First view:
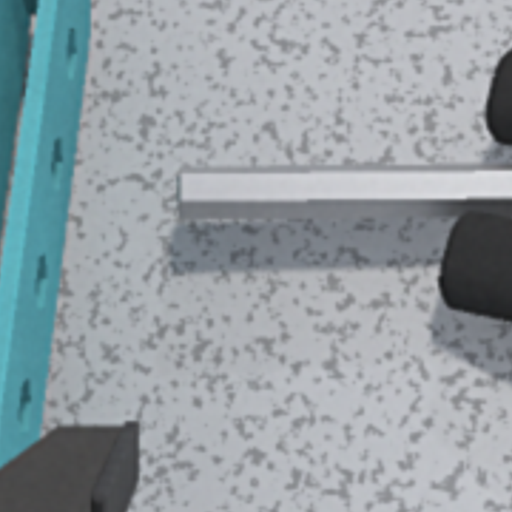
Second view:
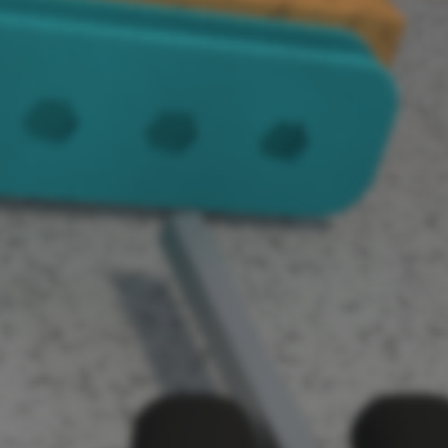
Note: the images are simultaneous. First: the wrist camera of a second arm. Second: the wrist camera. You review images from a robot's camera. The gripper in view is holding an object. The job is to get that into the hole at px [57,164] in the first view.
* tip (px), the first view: (179,193)
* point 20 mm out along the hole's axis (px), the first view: (204,168)
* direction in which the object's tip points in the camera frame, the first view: [-1.00, 0.01, -0.02]
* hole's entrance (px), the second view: (171,133)
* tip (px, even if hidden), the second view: (182,231)
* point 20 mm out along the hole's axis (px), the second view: (205,208)
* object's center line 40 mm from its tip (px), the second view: (280,433)
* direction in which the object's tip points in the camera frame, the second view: [-0.29, -0.65, 0.71]
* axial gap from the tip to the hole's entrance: 16.0 mm
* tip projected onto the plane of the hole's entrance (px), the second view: (157,170)
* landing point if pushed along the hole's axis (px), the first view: (62,189)
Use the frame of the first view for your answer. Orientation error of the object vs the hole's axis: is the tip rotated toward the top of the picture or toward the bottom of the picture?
down
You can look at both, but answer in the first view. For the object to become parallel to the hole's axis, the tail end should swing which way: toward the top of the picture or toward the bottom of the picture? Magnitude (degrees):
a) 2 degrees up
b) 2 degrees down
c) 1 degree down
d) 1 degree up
b
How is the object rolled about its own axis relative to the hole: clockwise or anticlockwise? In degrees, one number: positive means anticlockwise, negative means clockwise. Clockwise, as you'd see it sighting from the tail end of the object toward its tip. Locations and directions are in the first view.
13
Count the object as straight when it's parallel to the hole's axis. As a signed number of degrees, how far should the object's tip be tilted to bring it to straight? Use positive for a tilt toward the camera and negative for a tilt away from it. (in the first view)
-3°
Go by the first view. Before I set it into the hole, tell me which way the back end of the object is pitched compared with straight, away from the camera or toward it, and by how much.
Away from the camera by 3°
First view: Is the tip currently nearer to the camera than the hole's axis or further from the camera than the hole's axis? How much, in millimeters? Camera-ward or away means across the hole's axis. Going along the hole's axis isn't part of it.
further, 5.1 mm
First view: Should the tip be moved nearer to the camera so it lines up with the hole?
yes
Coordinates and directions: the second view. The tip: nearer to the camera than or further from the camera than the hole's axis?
further
